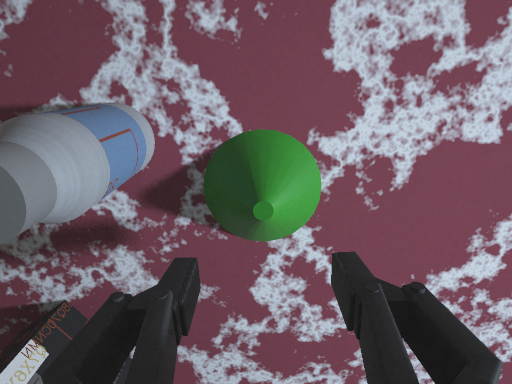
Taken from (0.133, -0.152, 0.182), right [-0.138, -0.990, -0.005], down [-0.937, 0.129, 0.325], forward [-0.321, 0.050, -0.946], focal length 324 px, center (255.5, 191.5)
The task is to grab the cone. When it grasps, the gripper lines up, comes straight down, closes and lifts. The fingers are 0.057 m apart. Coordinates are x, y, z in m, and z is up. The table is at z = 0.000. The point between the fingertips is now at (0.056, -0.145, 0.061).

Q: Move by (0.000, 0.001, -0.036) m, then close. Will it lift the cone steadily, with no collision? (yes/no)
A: no

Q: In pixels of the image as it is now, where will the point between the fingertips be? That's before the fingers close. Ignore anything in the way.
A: (261, 233)

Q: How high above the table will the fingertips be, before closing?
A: 0.024 m

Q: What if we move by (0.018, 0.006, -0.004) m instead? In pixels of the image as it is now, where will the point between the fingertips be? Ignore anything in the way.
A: (245, 230)

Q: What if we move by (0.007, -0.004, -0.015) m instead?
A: (269, 238)

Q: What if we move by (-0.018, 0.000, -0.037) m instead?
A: (267, 260)

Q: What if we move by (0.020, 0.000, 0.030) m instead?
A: (258, 268)

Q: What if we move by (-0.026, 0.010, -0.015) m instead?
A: (250, 300)
